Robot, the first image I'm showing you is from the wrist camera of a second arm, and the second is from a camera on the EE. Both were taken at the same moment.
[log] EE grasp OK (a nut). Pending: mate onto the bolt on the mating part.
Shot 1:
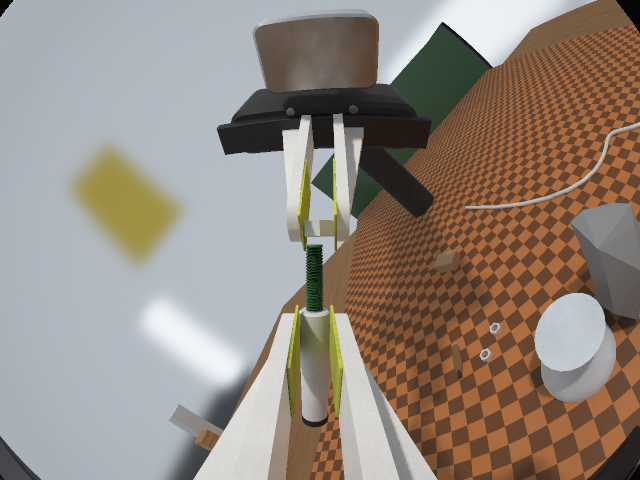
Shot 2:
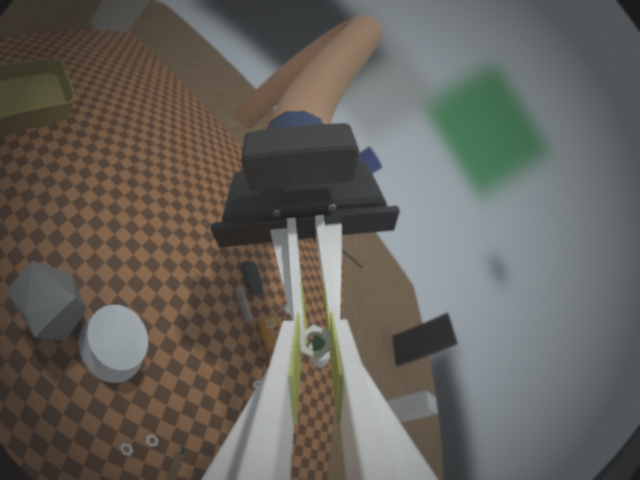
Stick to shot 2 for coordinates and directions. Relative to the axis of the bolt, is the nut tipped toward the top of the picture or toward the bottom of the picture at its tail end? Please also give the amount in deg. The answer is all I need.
0 deg
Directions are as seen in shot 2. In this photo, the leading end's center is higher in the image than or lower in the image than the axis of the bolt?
lower
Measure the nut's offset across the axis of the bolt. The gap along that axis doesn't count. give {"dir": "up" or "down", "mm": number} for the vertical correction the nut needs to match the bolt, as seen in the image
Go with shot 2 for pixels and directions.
{"dir": "up", "mm": 1.0}
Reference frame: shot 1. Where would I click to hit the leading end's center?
[319, 236]
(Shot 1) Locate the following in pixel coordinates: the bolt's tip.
[314, 244]
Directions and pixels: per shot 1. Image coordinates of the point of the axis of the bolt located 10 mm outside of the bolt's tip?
[314, 214]
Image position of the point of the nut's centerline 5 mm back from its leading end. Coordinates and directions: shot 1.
[319, 221]
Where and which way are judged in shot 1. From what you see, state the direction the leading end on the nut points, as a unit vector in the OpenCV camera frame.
[0.02, 1.00, 0.07]
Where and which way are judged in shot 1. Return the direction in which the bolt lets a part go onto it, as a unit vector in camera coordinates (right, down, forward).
[0.00, 1.00, 0.07]
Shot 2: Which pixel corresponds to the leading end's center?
[315, 343]
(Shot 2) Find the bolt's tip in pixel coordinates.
[320, 342]
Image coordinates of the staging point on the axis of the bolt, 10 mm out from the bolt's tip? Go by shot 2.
[320, 336]
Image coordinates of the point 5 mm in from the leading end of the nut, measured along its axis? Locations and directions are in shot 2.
[315, 341]
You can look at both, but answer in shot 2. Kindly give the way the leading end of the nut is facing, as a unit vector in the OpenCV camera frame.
[0.01, 0.52, 0.85]
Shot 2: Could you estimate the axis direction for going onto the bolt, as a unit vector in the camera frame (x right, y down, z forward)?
[0.02, 0.52, 0.85]
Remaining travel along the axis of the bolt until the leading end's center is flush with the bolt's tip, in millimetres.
2.7 mm
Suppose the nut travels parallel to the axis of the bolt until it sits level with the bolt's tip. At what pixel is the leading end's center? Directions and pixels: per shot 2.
[315, 344]
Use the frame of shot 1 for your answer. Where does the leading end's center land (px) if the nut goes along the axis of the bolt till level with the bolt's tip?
[319, 244]
